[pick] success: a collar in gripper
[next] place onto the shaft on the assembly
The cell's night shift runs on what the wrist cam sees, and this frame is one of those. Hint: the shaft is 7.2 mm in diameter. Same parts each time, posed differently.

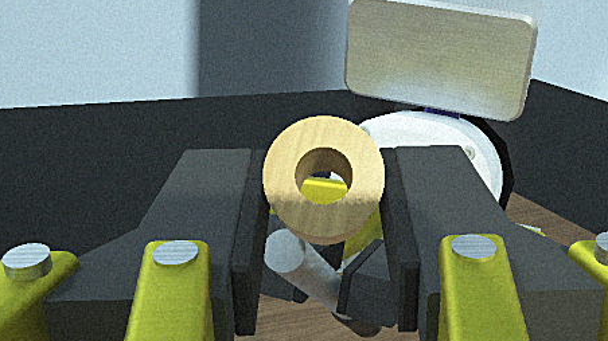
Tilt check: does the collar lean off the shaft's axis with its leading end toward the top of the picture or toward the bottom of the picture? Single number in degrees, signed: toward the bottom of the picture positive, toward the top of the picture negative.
-10
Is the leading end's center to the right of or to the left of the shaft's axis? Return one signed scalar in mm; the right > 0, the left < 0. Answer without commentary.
+7.1
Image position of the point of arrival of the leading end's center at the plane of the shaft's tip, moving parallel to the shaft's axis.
(327, 199)
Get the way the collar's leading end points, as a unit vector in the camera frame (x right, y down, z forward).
[-0.02, 0.20, 0.98]
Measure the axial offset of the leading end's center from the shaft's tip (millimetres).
2.8

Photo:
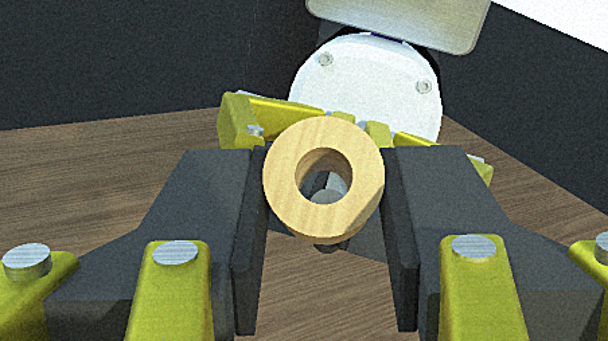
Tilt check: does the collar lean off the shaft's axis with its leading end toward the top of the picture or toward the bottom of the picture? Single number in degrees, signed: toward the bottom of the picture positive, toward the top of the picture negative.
0
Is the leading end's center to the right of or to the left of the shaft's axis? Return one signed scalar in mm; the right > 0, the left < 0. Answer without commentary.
-0.7
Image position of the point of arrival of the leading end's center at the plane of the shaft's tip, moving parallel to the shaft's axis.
(324, 202)
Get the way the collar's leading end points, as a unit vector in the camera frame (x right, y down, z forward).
[-0.02, 0.20, 0.98]
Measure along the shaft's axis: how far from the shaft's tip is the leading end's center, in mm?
Unclear from nearly end-on: about 10 to 24 mm. A side view would help.

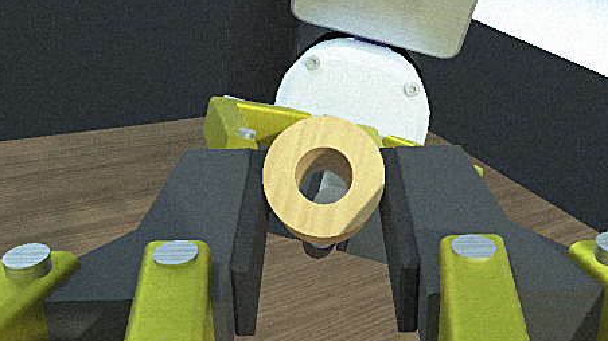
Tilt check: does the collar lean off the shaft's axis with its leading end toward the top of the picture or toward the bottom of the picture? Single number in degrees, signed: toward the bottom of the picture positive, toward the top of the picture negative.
-1
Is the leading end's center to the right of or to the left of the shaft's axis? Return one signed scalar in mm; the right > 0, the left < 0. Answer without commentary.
-2.0
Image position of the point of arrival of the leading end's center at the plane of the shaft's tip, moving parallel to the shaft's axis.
(322, 202)
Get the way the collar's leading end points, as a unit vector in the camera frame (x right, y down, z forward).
[-0.02, 0.20, 0.98]
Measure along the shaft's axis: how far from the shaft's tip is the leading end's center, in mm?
Unclear from nearly end-on: about 8 to 21 mm. A side view would help.

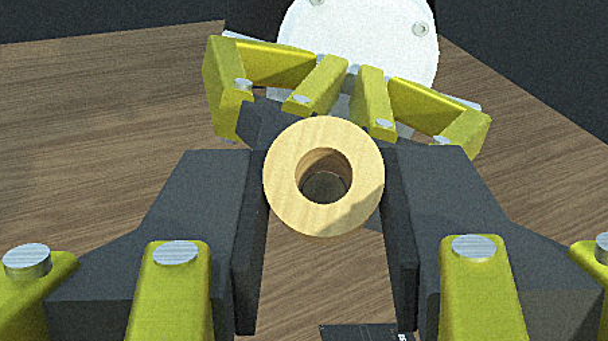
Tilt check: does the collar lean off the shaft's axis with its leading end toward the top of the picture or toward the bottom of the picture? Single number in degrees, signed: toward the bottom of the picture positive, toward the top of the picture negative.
+8
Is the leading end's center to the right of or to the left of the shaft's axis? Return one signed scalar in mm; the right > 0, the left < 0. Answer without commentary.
0.0
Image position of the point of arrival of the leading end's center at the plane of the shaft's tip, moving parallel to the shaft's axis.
(323, 194)
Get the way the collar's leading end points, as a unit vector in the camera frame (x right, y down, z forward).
[-0.02, 0.20, 0.98]
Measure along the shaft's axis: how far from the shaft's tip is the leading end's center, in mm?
Unclear from nearly end-on: about 1 to 14 mm. A side view would help.

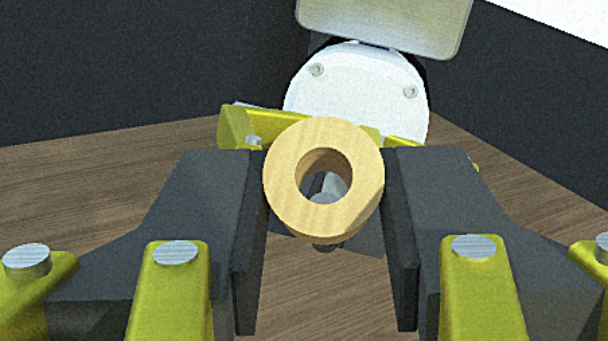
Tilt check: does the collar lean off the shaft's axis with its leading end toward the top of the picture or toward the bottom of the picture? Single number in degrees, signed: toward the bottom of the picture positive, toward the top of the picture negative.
0
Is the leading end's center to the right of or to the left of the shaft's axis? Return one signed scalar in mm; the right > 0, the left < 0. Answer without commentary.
0.0
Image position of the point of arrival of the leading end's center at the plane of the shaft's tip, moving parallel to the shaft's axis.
(324, 210)
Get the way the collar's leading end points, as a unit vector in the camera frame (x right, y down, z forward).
[-0.02, 0.20, 0.98]
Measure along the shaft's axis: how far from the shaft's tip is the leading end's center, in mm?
Unclear from nearly end-on: about 23 to 38 mm. A side view would help.

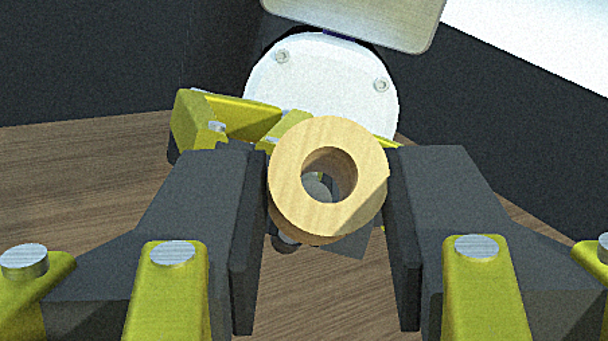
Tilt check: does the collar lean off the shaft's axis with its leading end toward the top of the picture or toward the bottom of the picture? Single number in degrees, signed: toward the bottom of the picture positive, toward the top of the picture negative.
0
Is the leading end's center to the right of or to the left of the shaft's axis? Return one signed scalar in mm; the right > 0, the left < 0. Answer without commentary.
+0.1
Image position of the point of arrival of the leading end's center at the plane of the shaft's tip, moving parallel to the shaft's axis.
(311, 201)
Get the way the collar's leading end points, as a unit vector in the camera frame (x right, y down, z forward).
[-0.11, 0.21, 0.97]
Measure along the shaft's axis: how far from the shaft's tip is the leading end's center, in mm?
Unclear from nearly end-on: about 6 to 19 mm. A side view would help.
